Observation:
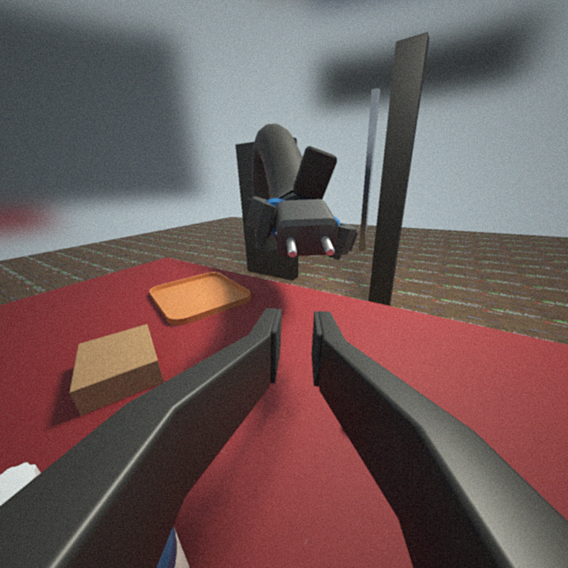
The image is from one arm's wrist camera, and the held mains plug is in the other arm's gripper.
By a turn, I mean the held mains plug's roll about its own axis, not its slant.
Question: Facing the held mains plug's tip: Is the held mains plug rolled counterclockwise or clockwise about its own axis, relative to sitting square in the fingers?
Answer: Counterclockwise
